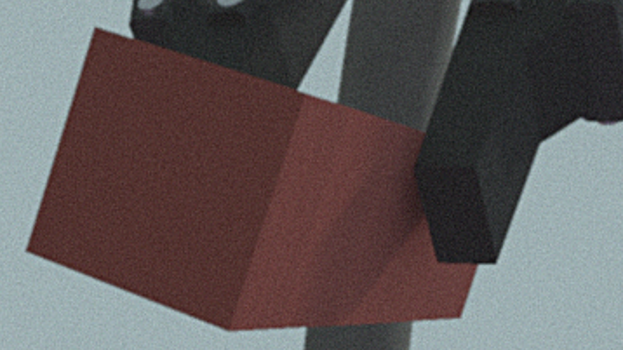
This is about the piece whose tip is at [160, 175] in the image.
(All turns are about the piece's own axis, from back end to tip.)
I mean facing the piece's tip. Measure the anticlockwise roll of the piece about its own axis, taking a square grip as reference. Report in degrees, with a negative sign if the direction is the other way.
-17

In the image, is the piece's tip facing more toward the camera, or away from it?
toward
